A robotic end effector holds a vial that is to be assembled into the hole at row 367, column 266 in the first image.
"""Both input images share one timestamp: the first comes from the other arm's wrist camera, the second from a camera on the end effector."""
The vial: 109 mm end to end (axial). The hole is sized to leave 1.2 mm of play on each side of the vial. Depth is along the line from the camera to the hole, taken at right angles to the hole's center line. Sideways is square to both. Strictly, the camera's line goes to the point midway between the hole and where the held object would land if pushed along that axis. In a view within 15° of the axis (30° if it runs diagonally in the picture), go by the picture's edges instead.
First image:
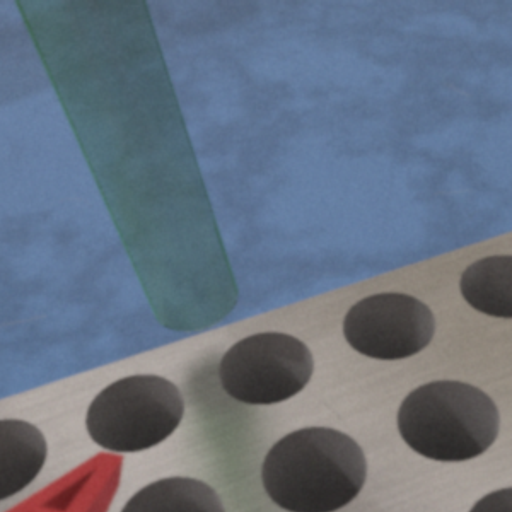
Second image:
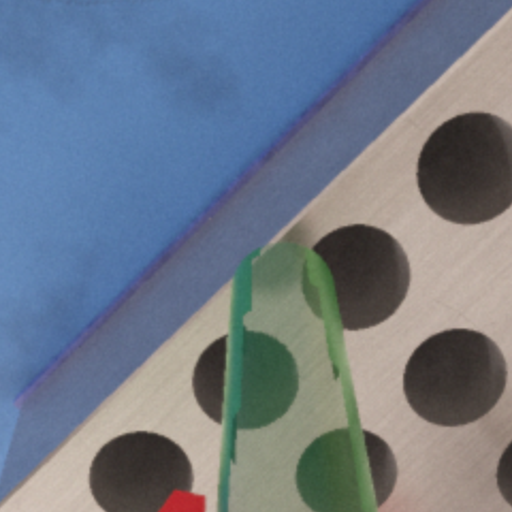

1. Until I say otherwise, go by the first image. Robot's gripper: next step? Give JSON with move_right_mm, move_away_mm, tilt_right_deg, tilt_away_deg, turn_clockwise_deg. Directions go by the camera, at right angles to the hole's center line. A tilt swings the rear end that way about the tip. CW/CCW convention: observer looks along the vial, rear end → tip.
{"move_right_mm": 10.3, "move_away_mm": -9.9, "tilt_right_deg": 4, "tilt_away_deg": -2, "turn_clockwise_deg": 0}
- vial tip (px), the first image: (197, 303)
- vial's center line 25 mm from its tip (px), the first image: (157, 199)
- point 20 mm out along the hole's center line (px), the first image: (251, 295)
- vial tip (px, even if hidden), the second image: (282, 290)
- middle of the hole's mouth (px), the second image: (356, 278)
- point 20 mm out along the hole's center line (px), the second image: (375, 314)
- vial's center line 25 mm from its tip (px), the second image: (286, 345)
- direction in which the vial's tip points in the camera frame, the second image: [0.00, -0.39, 0.92]
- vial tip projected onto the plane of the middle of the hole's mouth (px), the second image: (276, 269)
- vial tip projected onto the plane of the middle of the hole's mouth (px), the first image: (208, 344)
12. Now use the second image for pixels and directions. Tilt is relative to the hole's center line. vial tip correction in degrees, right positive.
-4
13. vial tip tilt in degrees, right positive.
4
